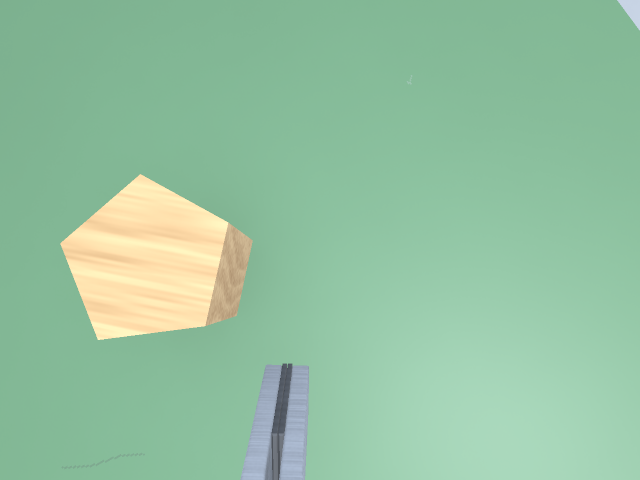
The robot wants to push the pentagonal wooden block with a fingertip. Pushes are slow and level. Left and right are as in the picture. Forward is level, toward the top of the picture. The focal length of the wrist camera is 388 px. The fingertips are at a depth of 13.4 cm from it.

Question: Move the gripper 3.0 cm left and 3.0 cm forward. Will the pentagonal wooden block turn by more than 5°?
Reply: No
